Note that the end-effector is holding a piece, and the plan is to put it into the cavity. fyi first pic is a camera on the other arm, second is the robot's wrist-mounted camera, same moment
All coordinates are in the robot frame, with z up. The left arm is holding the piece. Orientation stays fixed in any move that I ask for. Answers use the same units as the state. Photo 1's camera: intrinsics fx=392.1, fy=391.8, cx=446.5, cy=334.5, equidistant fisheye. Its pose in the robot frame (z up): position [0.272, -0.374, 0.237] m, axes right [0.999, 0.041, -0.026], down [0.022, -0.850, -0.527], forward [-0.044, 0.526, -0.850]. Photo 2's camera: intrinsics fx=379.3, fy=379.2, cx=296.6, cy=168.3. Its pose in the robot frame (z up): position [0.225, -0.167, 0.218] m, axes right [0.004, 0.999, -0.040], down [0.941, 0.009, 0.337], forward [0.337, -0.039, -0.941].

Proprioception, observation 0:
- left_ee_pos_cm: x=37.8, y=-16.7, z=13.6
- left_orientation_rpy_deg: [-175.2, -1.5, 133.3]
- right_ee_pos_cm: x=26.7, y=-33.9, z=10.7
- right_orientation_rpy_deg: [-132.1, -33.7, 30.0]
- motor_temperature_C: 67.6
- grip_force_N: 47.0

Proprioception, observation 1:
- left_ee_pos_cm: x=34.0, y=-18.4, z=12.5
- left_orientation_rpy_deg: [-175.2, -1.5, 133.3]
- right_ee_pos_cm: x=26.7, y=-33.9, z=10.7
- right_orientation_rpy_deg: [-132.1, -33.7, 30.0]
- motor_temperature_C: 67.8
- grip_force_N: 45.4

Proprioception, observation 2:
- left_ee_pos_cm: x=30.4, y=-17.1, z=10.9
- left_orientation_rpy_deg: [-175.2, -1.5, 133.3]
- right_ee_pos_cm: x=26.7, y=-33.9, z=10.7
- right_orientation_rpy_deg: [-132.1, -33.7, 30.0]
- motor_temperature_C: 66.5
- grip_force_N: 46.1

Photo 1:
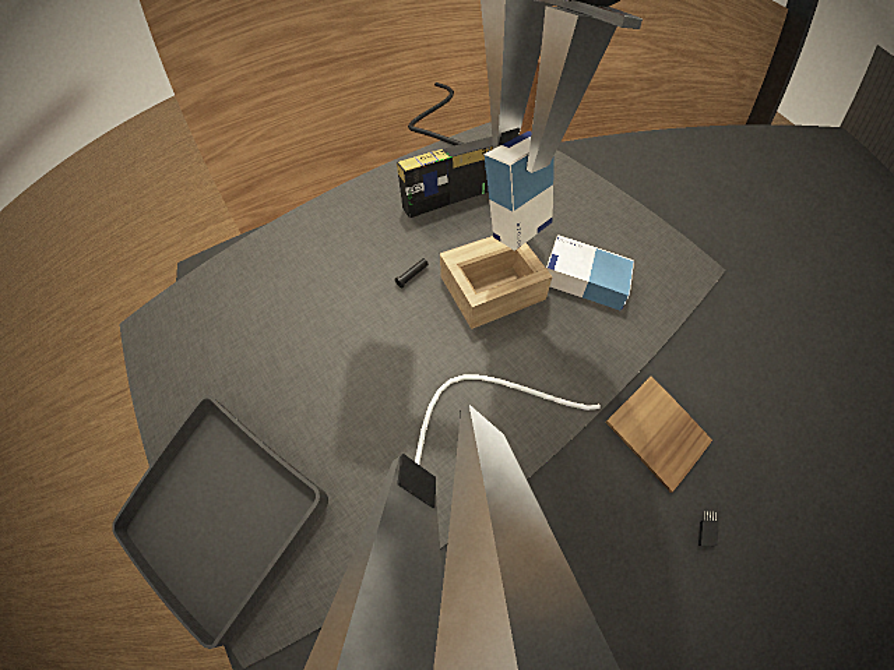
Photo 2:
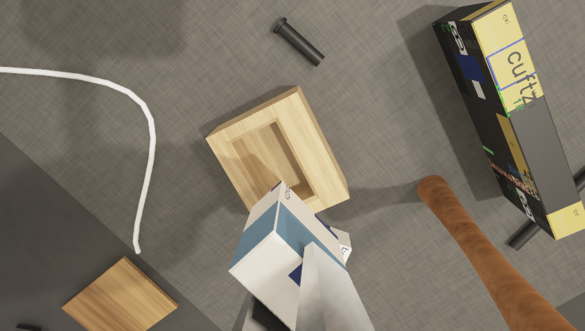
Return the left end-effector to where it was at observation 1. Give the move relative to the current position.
x=3.6, y=-1.3, z=1.6

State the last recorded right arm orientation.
[-132.1, -33.7, 30.0]

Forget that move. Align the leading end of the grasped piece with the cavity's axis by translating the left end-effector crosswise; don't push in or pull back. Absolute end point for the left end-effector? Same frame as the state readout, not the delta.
x=28.7, y=-18.4, z=10.9
